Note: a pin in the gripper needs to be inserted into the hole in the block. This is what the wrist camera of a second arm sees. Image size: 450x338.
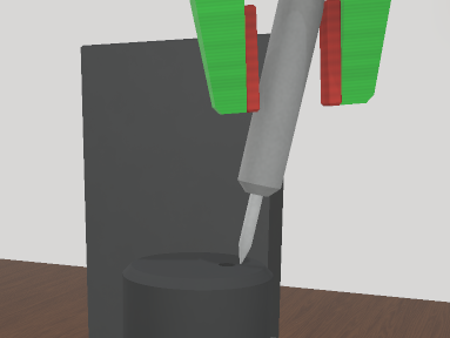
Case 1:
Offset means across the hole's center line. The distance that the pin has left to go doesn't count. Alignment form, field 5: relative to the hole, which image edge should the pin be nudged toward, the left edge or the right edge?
Left edge

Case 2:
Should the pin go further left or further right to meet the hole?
left

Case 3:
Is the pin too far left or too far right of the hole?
right

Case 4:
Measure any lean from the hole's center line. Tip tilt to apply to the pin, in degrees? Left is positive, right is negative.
-11.3°

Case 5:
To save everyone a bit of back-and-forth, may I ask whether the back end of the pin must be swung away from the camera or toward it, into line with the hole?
Toward

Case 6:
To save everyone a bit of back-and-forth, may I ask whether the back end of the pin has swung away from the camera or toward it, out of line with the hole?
Away
